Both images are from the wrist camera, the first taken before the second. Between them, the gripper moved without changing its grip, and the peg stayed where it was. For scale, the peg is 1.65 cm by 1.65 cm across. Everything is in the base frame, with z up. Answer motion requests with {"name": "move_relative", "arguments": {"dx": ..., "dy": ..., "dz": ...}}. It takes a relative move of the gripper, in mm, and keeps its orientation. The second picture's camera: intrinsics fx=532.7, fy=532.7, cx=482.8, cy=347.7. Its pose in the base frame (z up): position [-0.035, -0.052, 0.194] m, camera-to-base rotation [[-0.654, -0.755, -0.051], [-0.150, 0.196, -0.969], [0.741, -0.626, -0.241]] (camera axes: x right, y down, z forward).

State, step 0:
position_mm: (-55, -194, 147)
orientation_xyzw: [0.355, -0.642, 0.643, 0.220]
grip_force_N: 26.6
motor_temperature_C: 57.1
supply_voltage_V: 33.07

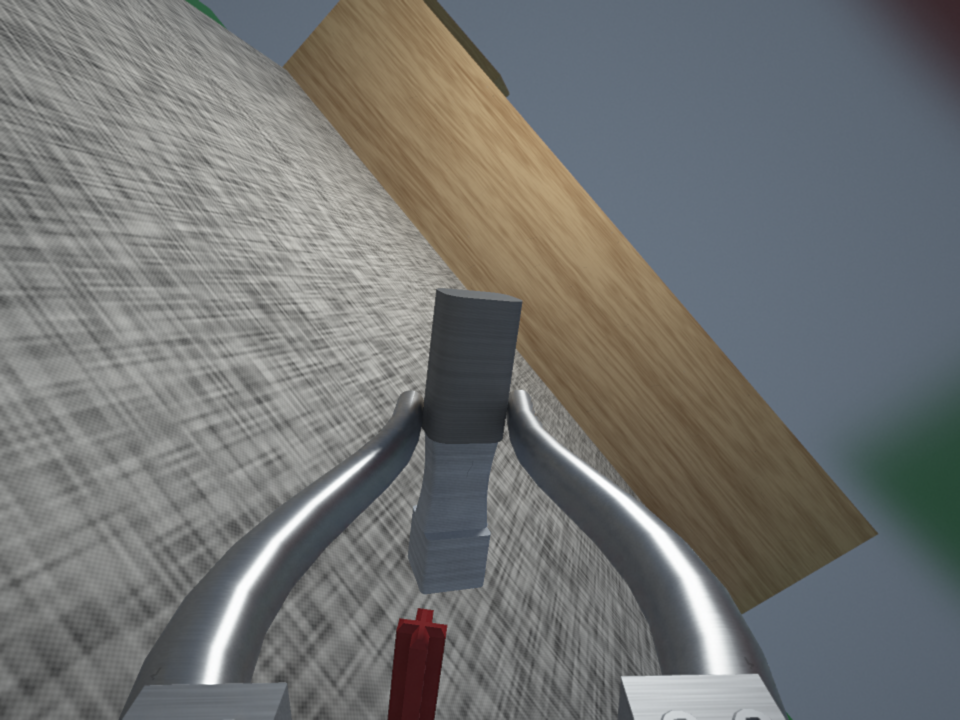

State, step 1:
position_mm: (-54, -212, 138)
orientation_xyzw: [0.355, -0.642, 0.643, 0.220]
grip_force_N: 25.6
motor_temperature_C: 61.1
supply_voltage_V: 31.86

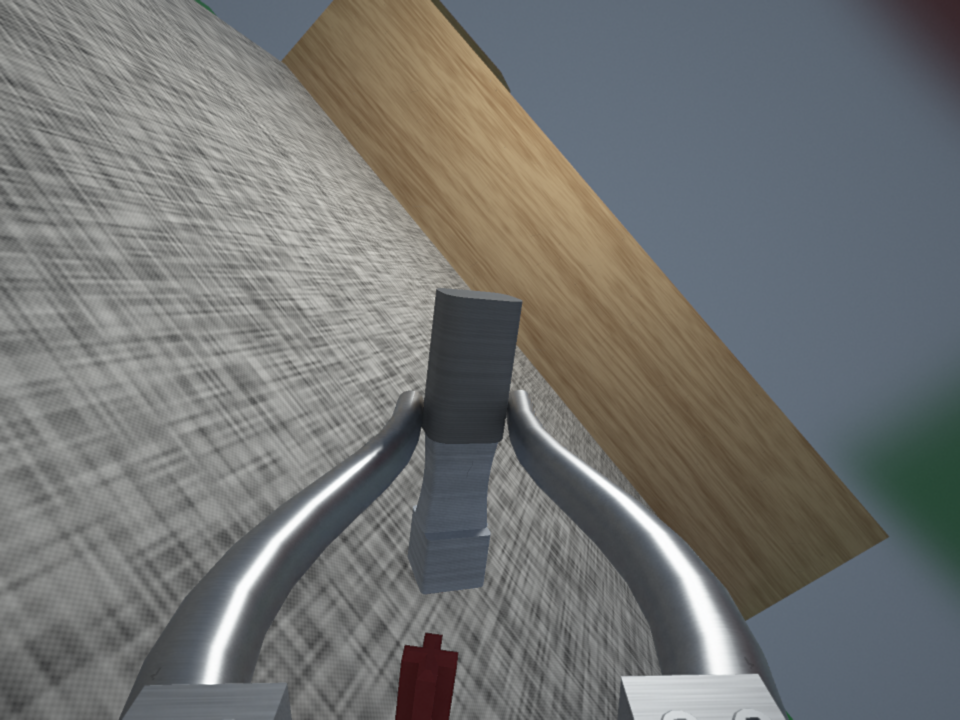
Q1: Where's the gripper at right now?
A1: (-54, -212, 138)
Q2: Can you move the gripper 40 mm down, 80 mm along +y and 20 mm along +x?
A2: {"name": "move_relative", "arguments": {"dx": 20, "dy": 80, "dz": -40}}
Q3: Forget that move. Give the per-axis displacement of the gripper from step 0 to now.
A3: (1, -18, -9)
